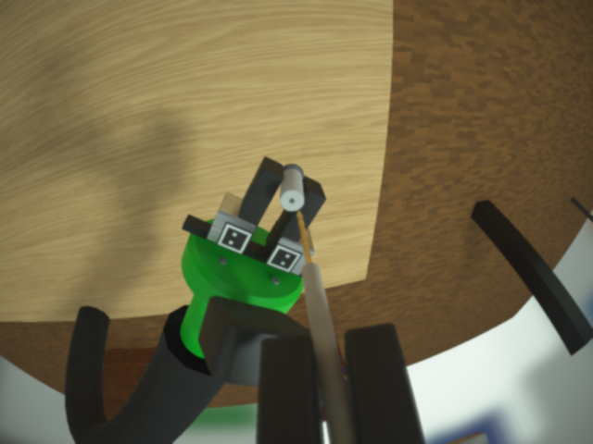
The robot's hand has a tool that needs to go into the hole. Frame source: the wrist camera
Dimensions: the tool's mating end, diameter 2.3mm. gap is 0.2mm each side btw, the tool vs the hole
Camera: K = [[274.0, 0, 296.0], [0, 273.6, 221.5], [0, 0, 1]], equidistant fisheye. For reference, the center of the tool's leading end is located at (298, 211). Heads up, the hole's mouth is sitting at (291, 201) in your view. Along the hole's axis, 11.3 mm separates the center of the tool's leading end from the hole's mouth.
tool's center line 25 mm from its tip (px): (305, 245)
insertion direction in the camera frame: [-0.02, -0.57, 0.82]
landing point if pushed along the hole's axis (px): (298, 198)
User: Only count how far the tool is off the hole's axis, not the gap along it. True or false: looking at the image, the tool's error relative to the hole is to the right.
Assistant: True
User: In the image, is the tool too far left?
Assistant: No
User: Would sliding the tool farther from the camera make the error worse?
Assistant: No
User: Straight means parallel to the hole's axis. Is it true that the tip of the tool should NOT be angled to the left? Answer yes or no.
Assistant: yes
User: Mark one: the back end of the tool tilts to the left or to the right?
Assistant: right
